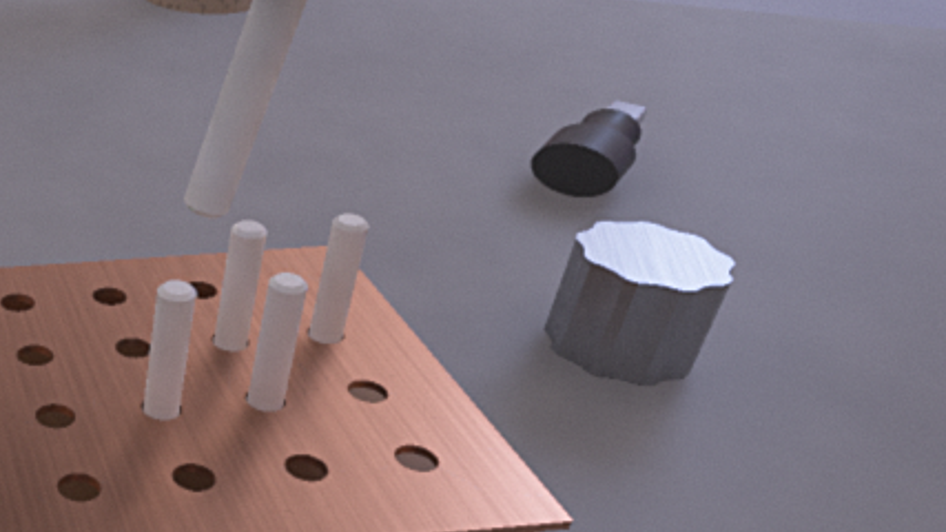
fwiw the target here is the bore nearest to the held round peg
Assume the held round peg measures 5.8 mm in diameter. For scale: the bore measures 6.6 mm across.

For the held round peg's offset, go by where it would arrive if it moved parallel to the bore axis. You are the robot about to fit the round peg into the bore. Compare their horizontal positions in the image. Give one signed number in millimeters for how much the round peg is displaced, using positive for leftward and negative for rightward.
+4.0 mm

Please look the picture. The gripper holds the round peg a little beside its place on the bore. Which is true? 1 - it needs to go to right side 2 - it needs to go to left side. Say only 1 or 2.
1

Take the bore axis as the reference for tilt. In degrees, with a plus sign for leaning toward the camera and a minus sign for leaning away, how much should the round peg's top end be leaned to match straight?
+6°

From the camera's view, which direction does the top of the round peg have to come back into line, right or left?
Left

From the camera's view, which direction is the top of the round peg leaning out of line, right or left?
Right

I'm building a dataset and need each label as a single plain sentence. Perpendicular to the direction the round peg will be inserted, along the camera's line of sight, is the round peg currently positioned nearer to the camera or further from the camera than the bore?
It is positioned nearer to the camera.

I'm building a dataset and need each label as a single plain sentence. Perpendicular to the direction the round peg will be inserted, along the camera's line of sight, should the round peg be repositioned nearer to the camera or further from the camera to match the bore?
It should be repositioned further from the camera.
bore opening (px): [193, 477]
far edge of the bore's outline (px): [195, 463]
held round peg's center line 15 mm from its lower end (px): [244, 98]
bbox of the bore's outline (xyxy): [171, 463, 216, 491]
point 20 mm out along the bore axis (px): [211, 368]
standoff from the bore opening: 45.3 mm
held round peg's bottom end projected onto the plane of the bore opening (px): [165, 482]
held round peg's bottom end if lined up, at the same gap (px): [237, 206]
